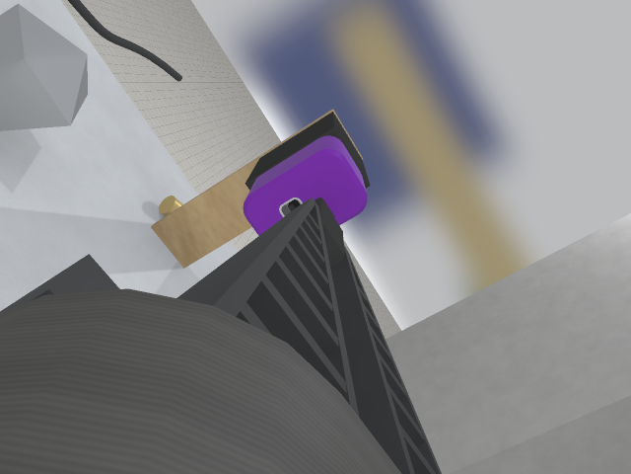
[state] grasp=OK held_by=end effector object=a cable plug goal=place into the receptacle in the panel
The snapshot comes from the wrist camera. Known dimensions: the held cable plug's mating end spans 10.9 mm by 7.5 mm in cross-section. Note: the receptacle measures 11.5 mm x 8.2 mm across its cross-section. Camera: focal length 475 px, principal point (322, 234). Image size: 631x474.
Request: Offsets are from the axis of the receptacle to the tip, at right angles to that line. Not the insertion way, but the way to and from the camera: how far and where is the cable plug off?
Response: 3.3 mm too close to the camera

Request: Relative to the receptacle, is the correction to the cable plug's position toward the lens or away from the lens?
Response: Away from the lens

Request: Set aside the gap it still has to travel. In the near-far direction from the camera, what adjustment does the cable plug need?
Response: Move it farther from the camera.

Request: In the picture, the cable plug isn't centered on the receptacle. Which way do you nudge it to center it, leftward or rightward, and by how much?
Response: Leftward, 9.6 mm

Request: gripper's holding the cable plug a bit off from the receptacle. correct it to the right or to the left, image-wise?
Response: to the left

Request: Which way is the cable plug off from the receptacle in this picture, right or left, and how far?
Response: Right, 9.6 mm
